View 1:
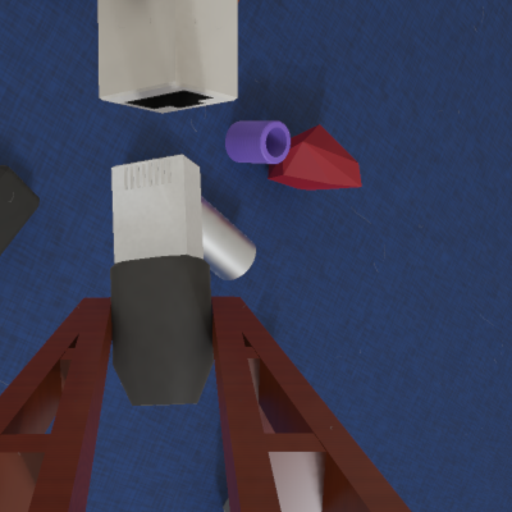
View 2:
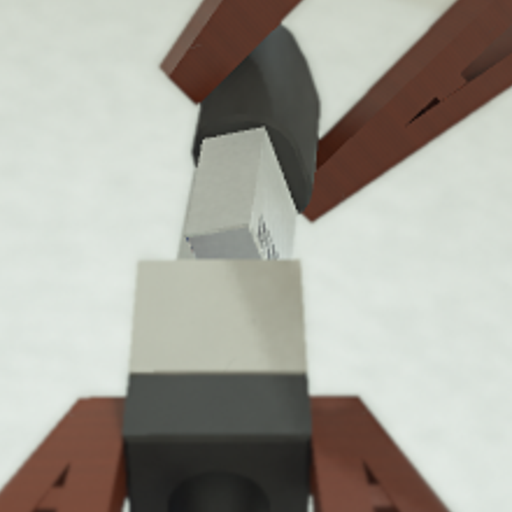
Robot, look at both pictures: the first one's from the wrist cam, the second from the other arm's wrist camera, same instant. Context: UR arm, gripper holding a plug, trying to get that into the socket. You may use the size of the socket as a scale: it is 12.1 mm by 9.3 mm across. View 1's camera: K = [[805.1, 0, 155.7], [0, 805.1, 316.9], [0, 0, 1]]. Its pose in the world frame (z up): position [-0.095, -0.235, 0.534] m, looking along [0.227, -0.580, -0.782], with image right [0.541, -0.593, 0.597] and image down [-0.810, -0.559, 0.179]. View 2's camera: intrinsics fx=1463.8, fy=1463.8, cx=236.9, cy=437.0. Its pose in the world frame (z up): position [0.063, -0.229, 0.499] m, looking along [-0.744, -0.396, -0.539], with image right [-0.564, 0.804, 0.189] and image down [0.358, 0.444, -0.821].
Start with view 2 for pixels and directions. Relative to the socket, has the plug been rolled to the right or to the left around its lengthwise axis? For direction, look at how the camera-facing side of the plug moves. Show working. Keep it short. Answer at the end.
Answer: Across its tip, its midline runs from [193, 282] to [279, 267]
Matched to the socket, that would run from [191, 271] to [281, 277]
So it's rolled about 18° to the left
Answer: Left
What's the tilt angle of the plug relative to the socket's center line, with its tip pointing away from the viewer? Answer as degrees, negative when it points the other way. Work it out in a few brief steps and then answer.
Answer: Tip at [236, 274]
30 mm back along its center line: [264, 88]
If it were straight, that would be at [235, 119]
The difference has a component of 33.4 px toward the viewer
At about 8.09 px/mm, that's 33.4 / 8.09 = 4.1 mm
Its tail end leans asin(4.1 / 30) = 8° that way, so its tip points away from the viewer
Answer: 8
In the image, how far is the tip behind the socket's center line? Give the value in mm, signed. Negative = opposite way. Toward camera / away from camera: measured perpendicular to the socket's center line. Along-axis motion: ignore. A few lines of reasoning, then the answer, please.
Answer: View 2: tip at [236, 274], socket at [220, 325]
View 1: tip at [155, 165], socket at [168, 100]
Let g be the gap along the axis, d the offset away from view 2's camera, and s the offset to the right in view 2
s ≈ 1.5 mm
In view 2 it looks 4.9 mm out along the axis: 0.6 g - 0.8 d + 0.01 s = 4.9
In view 1 it looks 9.6 mm out along the axis: 0.98 g + 0.14 d - 0.16 s = 9.6
Solving: g = 9.9 mm, d = 1.3 mm
Answer: 1.3
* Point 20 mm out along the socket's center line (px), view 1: [169, 233]
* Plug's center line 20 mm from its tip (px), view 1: [160, 297]
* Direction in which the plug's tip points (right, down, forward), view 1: [-0.04, -0.99, 0.12]
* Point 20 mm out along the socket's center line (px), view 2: [221, 205]
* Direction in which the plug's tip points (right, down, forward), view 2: [-0.10, 0.76, -0.65]
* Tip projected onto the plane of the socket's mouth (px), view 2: [236, 336]
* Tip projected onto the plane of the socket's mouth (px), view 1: [155, 99]
